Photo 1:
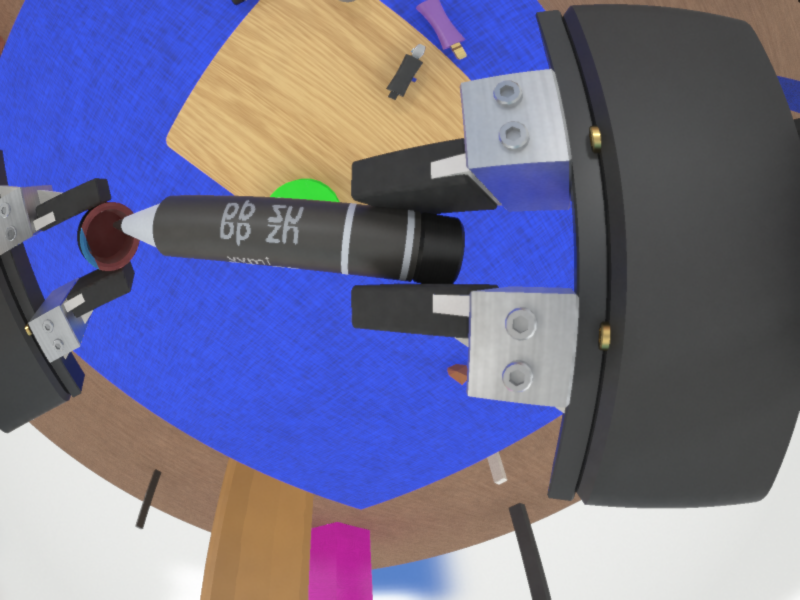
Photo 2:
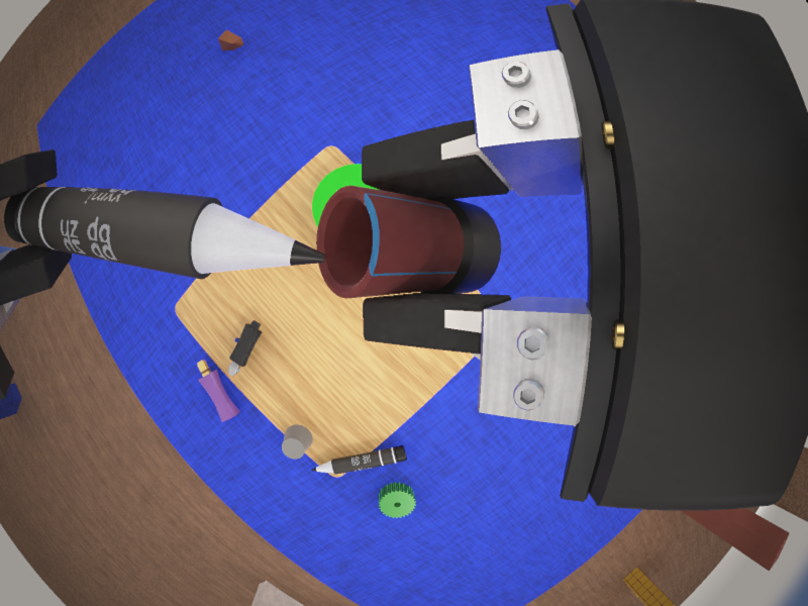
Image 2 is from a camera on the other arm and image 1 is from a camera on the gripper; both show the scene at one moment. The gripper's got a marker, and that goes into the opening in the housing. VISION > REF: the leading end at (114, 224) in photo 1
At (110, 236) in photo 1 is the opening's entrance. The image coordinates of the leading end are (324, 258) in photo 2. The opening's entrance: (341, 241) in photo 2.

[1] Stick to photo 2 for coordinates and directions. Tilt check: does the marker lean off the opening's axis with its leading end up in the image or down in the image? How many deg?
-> Down, 10°

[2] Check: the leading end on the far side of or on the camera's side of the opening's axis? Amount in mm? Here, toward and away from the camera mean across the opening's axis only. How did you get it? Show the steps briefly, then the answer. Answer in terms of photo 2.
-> Leading end at (324, 258), opening at (341, 241)
Gap along the axis ≈ 2.8 mm
Pushed straight in, it lands at (336, 258)
Its miss has a component of 5.4 px away from the camera
Scale that way ≈ 2.59 px/mm
Offset = 5.4 / 2.59 = 2.1 mm
Answer: Far side, 2.1 mm

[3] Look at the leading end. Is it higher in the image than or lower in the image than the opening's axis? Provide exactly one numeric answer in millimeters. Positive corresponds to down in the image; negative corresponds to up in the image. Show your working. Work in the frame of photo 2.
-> Leading end at (324, 258), opening at (341, 241)
Gap along the axis ≈ 2.8 mm
Pushed straight in, it lands at (336, 258)
Its miss has a component of 16.7 px down in the image
Scale that way ≈ 4.93 px/mm
Offset = 16.7 / 4.93 = 3.4 mm
Answer: 3.4

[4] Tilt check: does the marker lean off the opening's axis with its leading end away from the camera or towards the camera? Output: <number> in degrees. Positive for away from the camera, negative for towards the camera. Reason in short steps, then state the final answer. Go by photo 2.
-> If it were straight, the marker would be seen about 61° from end-on
It's seen about 95° from end-on
Its rear end leans 95 - 61 = 34° away from the camera, so its leading end points towards the camera
Answer: -34
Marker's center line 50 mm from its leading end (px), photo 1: (242, 229)
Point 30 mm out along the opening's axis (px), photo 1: (120, 240)
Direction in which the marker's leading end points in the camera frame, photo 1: [-0.99, -0.12, -0.05]
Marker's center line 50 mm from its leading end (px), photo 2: (127, 226)
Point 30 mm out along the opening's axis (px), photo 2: (186, 242)
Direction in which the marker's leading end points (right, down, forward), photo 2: [0.97, 0.18, 0.15]
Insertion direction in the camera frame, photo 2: [0.75, -0.09, 0.66]
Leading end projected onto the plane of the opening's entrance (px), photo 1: (113, 224)
